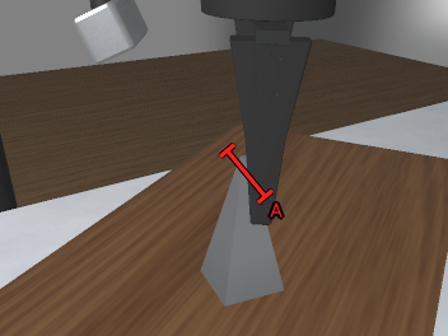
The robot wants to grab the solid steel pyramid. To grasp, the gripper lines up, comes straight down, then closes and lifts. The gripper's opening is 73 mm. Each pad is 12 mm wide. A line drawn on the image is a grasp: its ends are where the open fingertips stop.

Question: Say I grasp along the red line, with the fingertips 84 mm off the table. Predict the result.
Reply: It's held firmly, and lifts cleanly.
